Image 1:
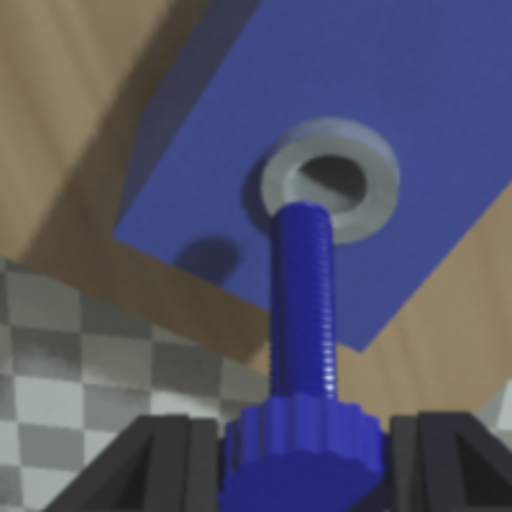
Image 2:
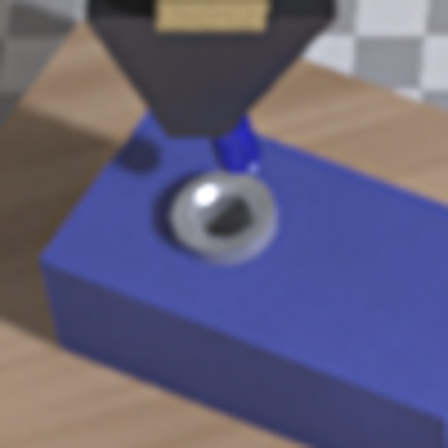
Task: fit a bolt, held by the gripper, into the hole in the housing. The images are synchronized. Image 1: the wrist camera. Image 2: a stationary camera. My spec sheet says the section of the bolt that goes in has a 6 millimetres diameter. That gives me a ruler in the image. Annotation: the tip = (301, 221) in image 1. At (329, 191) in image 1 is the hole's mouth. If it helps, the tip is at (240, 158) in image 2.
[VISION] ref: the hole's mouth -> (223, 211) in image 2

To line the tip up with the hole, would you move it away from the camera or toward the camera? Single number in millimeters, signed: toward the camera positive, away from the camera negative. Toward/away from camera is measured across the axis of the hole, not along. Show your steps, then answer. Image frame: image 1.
Image 1: tip at (301, 221), hole at (329, 191)
Image 2: tip at (240, 158), hole at (223, 211)
Let g be the gap along the axis, d the offset away from image 1's camera, and s the offset to the right in image 1
s ≈ -2.4 mm
In image 1 it looks 3.0 mm out along the axis: 0.62 g + 0.78 d + 0.01 s = 3.0
In image 2 it looks 3.3 mm across the axis (right is positive): -0.98 d - 0.22 s = 3.3
Solving: g = 8.4 mm, d = -2.8 mm
Answer: -2.8
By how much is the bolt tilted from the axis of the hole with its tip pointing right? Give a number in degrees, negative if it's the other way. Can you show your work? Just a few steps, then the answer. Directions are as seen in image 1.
Tip at (301, 221)
30 mm back along its center line: (304, 479)
If it were straight, that would be at (274, 458)
The difference has a component of 32.0 px right
At about 12.23 px/mm, that's 32.0 / 12.23 = 2.6 mm
Its back end leans asin(2.6 / 30) = 5° that way, so its tip points left
Answer: -5
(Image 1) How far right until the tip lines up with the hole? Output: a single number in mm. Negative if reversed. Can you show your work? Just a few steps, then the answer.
Tip at (301, 221), hole at (329, 191)
Gap along the axis ≈ 8.6 mm
Pushed straight in, it lands at (307, 165)
Its miss has a component of 24.3 px left
Scale that way ≈ 10.18 px/mm
Offset = 24.3 / 10.18 = 2.4 mm
Answer: 2.4
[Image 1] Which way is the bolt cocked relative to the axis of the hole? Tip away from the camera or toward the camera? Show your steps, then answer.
If it were straight, the bolt would be seen about 40° from end-on
It's seen about 44° from end-on
Its back end leans 44 - 40 = 4° away from the camera, so its tip points toward the camera
Answer: Toward
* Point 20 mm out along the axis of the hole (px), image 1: (316, 330)
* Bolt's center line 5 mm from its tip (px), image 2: (232, 137)
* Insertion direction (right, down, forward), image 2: [0.00, 0.67, 0.74]
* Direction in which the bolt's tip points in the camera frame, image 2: [0.07, 0.60, 0.79]
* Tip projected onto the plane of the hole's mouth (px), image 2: (246, 197)
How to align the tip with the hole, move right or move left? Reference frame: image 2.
Left
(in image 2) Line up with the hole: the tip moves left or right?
Left
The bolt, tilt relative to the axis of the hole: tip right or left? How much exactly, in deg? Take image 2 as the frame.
5 degrees right
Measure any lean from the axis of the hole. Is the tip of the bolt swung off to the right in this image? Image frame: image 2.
Yes.
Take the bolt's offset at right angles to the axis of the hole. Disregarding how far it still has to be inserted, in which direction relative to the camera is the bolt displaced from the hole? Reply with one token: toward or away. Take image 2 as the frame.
away
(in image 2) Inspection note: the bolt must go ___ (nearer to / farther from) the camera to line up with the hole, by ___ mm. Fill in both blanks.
Nearer to, 1.7 mm
